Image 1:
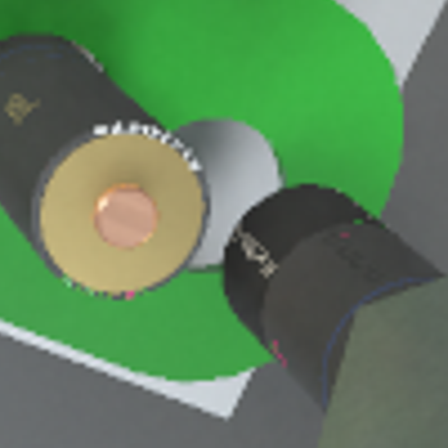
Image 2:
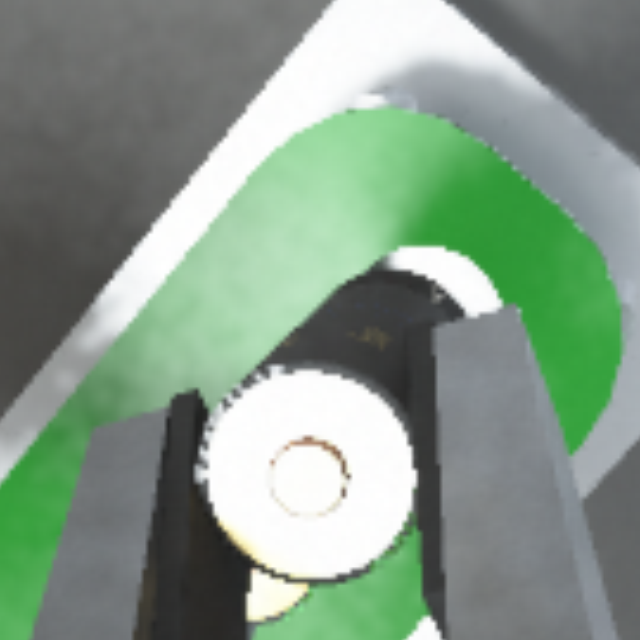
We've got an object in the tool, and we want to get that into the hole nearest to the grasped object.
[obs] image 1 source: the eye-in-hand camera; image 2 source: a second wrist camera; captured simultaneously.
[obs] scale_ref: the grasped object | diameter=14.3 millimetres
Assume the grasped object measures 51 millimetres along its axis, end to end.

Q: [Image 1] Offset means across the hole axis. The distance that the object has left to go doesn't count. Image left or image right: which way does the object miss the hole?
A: Image right
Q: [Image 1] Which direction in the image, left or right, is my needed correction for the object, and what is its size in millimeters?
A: Left, 1.0 mm
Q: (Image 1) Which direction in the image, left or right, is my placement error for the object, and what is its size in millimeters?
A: Right, 1.0 mm
